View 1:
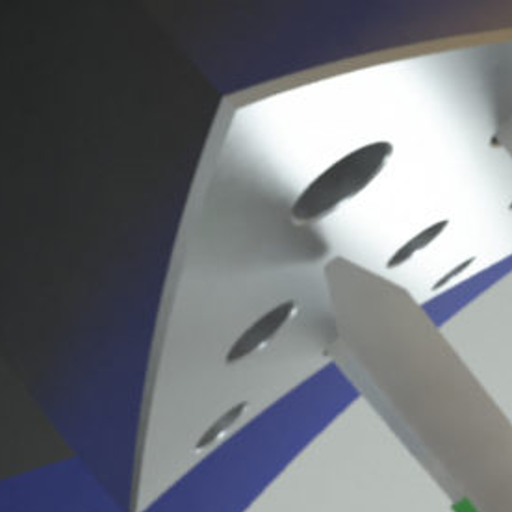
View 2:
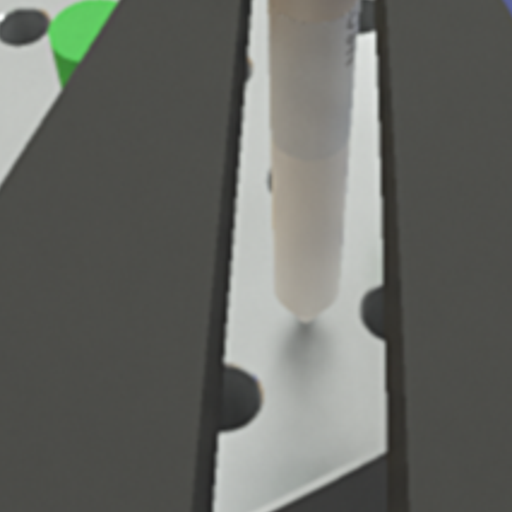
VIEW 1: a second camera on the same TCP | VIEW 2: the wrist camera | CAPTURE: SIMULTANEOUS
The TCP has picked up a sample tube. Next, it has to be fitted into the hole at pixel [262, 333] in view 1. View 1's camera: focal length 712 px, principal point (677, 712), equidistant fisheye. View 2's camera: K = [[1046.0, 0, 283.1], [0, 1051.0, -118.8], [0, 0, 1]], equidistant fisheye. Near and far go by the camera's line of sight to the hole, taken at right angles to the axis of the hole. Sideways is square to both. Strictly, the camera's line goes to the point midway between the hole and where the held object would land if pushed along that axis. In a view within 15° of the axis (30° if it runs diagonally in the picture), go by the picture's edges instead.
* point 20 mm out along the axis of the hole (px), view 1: (341, 427)
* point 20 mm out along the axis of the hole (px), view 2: (405, 249)
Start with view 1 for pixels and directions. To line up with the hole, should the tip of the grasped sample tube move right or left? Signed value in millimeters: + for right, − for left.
-14
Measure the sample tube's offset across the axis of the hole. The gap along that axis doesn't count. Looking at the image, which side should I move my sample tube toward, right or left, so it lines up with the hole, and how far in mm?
Left, 14 mm
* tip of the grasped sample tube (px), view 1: (332, 262)
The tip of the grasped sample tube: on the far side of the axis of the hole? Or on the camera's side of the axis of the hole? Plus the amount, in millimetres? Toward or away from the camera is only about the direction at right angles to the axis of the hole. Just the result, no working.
camera's side, 9 mm
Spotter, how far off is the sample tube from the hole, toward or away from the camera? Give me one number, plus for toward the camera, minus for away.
+9 mm
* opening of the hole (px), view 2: (397, 310)
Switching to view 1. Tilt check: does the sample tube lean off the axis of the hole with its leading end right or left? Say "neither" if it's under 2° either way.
neither
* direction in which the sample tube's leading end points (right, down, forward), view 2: [0.00, 0.80, 0.60]
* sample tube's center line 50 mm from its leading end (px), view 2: (310, 138)
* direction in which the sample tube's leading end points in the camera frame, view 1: [-0.54, -0.68, -0.48]
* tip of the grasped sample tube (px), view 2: (306, 315)
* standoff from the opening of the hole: 1 mm
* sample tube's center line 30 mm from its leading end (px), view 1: (458, 421)
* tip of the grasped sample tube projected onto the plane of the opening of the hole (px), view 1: (327, 256)
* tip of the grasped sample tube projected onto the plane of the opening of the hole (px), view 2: (306, 318)
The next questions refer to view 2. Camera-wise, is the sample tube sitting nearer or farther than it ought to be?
nearer
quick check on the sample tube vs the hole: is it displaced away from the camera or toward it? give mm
toward the camera, 3 mm
